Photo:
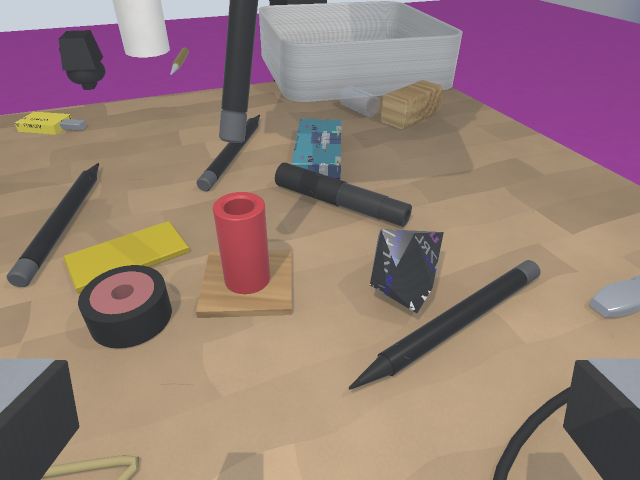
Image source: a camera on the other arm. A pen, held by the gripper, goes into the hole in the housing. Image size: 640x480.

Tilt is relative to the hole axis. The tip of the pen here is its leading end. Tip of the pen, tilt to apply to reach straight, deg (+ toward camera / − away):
-16.8°
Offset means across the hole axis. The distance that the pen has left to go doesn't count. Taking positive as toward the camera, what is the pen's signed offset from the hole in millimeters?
-1.4 mm
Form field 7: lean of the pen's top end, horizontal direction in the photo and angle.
Right, 11.7°
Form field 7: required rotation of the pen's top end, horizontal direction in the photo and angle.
Left, 11.7°
